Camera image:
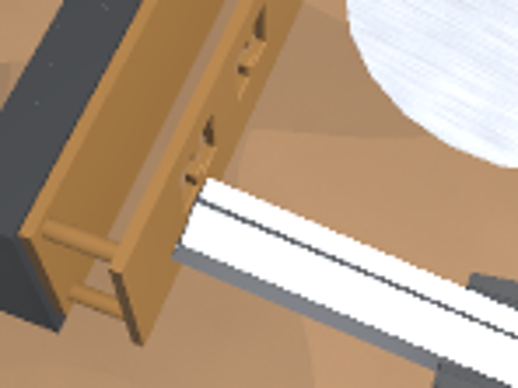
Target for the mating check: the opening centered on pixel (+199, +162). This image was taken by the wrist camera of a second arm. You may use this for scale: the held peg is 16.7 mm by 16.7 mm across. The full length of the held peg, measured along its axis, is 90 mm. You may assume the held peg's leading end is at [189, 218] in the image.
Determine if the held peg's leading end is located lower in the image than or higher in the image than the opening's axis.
lower

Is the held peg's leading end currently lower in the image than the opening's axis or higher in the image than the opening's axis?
lower

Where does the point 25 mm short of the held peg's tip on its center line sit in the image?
[286, 261]

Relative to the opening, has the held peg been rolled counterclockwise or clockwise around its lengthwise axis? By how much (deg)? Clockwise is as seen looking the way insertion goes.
4° counterclockwise

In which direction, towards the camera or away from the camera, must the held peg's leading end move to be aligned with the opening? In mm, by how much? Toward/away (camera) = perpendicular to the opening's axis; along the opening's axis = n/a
Can't tell exactly from this view: probably between 2.0 mm towards and 15.0 mm away. A closer look or another angle would help.

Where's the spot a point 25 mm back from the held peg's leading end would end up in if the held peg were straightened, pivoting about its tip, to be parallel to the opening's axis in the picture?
[289, 255]

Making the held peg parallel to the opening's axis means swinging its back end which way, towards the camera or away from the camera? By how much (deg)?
15° towards

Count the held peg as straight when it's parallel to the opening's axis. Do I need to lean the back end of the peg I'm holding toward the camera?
Yes.

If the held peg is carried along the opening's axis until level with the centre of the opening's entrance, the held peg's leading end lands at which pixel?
[170, 212]

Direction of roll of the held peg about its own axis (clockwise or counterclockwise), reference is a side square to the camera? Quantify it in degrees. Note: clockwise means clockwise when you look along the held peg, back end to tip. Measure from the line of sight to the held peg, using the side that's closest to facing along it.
16° clockwise

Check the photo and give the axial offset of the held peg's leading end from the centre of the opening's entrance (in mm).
4.6

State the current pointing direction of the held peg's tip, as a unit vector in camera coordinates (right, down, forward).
[-0.91, -0.40, -0.09]
